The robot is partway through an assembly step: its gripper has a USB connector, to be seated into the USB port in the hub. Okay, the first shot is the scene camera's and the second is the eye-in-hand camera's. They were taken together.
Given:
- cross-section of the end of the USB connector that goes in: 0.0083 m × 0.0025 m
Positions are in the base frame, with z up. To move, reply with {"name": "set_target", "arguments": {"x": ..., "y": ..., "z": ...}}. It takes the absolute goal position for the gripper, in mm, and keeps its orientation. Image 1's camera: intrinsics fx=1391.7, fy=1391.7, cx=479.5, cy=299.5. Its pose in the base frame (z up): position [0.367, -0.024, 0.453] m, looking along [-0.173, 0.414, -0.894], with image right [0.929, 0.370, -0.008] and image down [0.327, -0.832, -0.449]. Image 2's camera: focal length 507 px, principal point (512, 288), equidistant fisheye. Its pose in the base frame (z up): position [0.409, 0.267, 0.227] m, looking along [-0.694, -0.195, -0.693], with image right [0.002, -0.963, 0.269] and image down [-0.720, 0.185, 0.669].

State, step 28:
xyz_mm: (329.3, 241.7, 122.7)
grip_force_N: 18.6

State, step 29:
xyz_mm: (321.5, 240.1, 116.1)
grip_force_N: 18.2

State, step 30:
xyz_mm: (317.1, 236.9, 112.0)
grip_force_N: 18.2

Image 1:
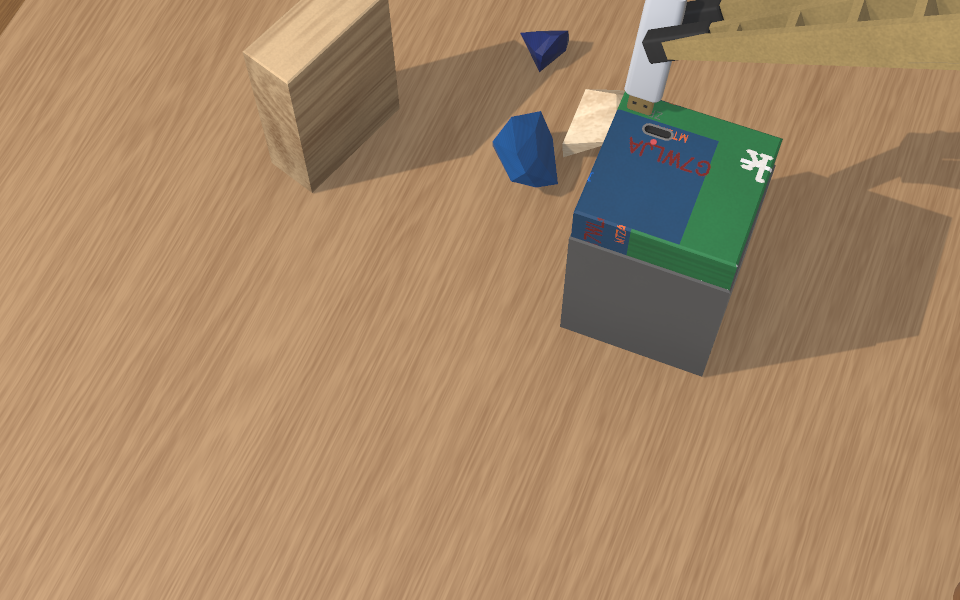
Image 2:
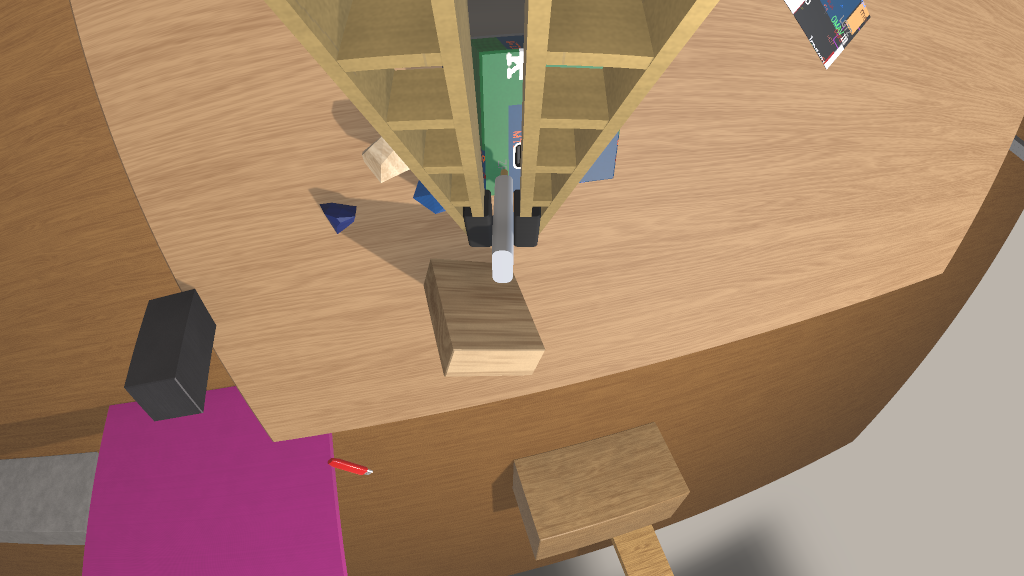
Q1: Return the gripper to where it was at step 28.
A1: {"name": "set_target", "arguments": {"x": 329.3, "y": 241.7, "z": 122.7}}
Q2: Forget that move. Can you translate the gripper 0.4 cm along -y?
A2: {"name": "set_target", "arguments": {"x": 317.1, "y": 232.9, "z": 112.0}}
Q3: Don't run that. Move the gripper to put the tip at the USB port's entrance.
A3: {"name": "set_target", "arguments": {"x": 325.2, "y": 231.5, "z": 111.5}}
